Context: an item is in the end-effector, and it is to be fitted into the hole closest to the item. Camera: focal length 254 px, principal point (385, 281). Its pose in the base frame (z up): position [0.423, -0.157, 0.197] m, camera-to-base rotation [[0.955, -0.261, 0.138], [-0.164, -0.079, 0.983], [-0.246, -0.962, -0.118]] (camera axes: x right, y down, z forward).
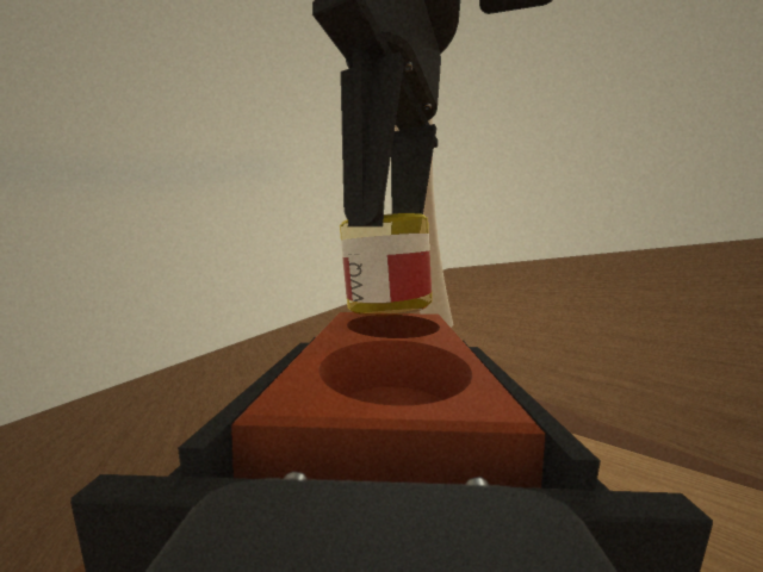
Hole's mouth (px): (393, 324)
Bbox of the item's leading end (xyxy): [351, 297, 429, 316]
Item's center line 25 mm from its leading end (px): (386, 266)
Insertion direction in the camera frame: [-0.02, 1.00, 0.09]
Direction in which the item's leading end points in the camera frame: [0.08, 0.99, 0.14]
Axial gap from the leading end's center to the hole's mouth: 9.7 mm
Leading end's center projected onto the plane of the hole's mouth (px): (389, 320)

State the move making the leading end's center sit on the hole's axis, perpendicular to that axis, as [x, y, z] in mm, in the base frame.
[0.3, -10.1, -0.2]

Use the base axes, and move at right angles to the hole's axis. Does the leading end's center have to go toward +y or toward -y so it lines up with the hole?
-y

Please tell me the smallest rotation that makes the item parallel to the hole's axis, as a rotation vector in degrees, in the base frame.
[-2, 6, 1]

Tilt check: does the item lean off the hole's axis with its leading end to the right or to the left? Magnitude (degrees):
5° right

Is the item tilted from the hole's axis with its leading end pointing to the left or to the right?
Right

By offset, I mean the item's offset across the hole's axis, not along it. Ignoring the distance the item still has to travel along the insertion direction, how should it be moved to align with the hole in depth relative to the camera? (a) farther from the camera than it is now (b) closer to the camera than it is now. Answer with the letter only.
b

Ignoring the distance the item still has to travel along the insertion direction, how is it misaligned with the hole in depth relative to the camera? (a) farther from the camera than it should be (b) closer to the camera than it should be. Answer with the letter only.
a

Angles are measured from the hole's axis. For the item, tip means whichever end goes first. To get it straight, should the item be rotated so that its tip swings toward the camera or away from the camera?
Toward the camera
